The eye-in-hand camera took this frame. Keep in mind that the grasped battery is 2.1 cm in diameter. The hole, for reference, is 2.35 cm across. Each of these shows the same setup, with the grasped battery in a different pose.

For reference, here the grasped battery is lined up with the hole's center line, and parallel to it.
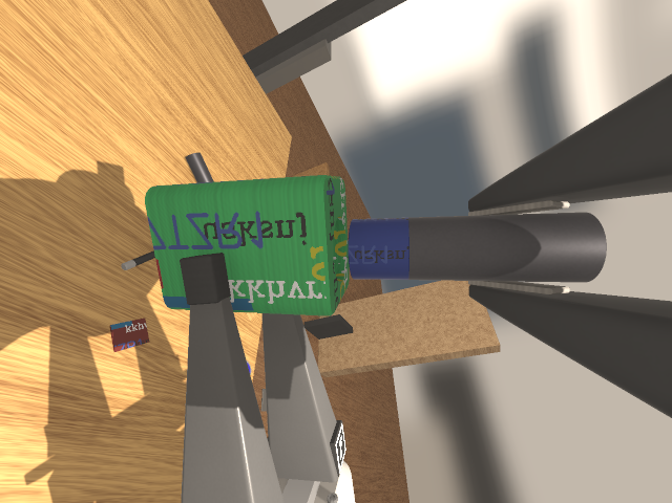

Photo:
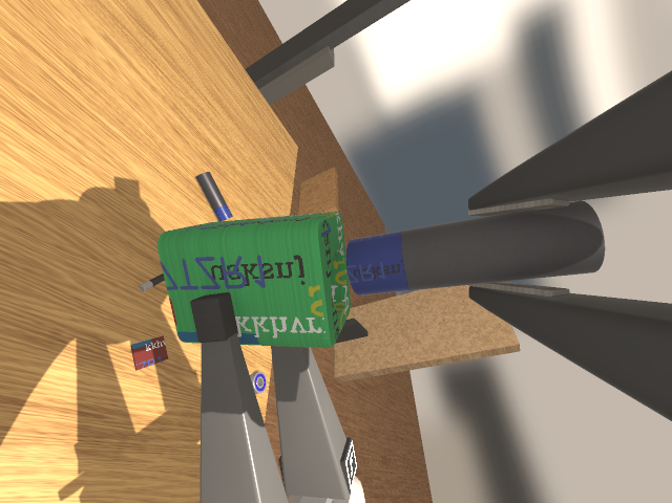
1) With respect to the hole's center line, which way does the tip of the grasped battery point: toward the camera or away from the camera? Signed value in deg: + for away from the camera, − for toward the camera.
5.8

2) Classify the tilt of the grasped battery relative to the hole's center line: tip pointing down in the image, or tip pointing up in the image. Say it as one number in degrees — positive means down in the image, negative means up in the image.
5.2

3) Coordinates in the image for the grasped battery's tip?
[355, 267]

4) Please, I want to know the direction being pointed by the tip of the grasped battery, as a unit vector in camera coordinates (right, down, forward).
[-0.93, 0.15, 0.34]

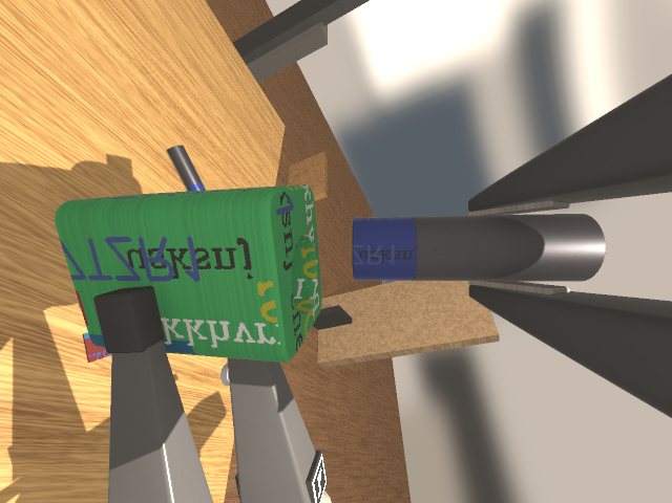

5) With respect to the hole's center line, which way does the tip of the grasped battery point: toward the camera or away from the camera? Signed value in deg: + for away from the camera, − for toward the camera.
-6.8

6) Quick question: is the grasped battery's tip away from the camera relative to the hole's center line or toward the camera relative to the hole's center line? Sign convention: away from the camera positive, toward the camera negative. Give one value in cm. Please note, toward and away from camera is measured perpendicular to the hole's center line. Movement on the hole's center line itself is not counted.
1.49

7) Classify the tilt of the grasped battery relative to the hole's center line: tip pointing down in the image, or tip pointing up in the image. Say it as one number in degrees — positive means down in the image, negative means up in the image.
0.2

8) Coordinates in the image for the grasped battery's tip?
[353, 248]

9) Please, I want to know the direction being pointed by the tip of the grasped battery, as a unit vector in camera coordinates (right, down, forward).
[-1.00, 0.01, 0.10]

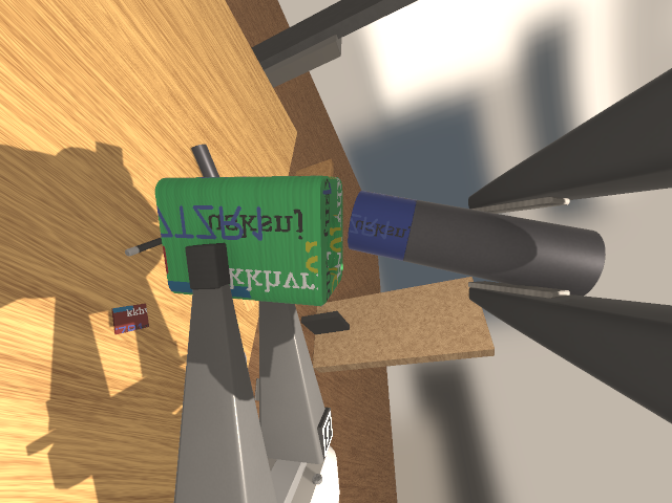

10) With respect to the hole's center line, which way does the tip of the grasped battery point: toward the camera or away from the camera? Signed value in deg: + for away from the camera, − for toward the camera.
1.0

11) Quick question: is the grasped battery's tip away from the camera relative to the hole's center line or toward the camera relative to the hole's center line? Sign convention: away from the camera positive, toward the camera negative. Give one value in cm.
-0.58

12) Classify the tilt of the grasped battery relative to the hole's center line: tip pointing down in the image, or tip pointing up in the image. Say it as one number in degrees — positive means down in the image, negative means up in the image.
-9.9

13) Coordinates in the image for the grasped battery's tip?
[355, 220]

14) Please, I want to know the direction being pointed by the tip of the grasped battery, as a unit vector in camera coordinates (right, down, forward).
[-0.95, -0.21, 0.22]

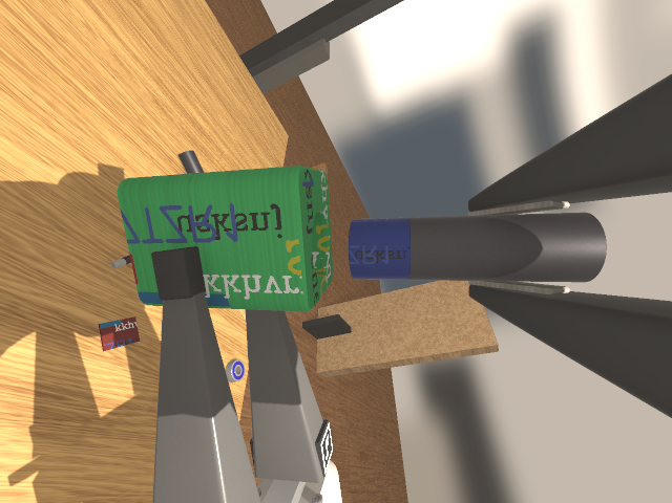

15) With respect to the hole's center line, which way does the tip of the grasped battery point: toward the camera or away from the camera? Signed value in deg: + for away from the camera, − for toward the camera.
-0.8

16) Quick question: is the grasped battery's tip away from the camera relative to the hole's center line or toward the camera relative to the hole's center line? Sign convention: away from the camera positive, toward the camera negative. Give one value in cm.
0.33

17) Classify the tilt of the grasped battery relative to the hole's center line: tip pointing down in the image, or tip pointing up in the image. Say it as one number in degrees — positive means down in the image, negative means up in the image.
0.0

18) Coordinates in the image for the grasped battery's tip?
[352, 249]

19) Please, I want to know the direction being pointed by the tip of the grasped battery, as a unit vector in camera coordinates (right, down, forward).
[-0.98, 0.01, 0.20]

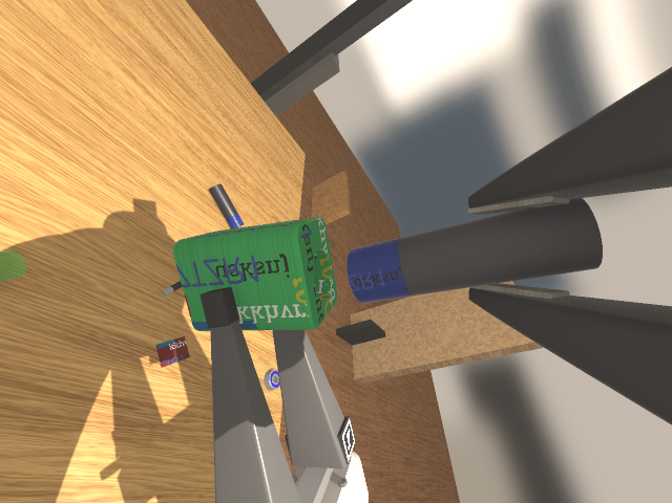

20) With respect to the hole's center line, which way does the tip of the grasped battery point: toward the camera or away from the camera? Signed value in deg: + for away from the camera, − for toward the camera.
7.7

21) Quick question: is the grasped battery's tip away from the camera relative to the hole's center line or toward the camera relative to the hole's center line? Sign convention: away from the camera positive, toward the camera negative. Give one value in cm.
-1.32

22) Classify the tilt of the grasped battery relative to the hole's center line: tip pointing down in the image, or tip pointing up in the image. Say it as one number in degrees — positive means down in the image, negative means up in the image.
6.4

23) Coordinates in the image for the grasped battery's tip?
[358, 275]

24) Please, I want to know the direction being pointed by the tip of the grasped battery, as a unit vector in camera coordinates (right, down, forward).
[-0.88, 0.21, 0.42]

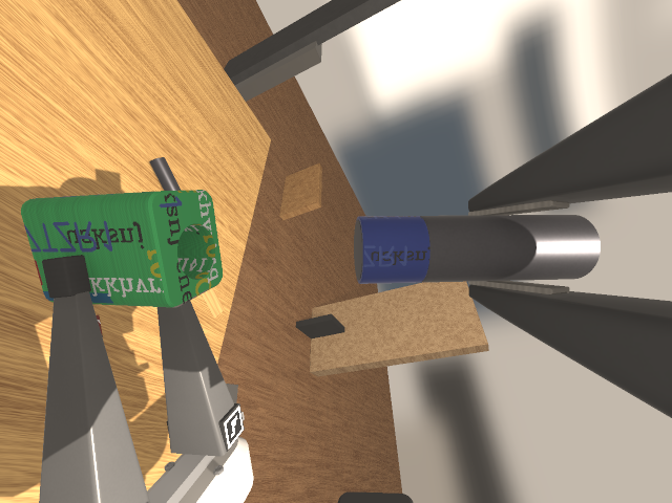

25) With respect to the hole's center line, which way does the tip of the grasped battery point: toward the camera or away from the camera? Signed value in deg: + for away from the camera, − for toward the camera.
-16.0

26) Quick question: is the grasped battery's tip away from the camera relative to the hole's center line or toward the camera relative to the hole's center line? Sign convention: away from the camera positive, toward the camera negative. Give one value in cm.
-1.68

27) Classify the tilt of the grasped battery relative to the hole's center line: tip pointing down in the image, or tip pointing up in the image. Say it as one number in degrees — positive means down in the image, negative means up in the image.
0.4

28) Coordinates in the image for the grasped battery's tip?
[357, 250]

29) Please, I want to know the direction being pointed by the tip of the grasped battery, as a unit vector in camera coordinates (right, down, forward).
[-1.00, 0.01, -0.06]

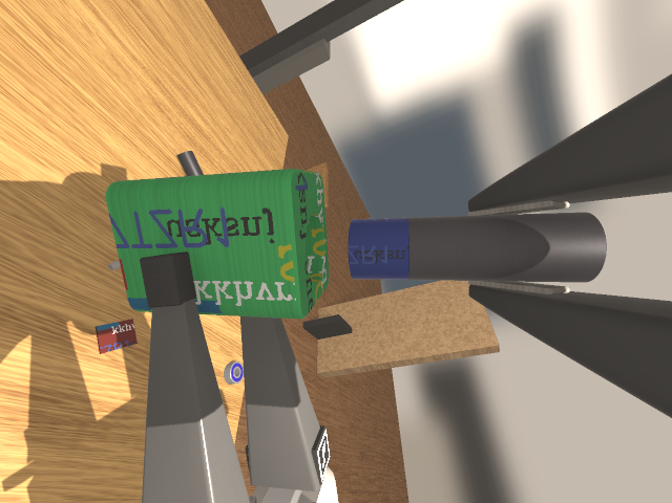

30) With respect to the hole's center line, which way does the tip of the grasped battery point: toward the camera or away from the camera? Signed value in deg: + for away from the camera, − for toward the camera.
0.0

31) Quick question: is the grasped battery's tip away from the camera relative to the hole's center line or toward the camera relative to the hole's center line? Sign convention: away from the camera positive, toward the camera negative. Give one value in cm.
0.70

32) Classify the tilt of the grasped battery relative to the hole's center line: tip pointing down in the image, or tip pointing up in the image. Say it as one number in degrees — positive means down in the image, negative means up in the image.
0.0

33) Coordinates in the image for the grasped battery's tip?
[352, 249]

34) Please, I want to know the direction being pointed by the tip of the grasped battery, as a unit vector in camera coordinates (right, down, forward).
[-0.98, 0.01, 0.22]
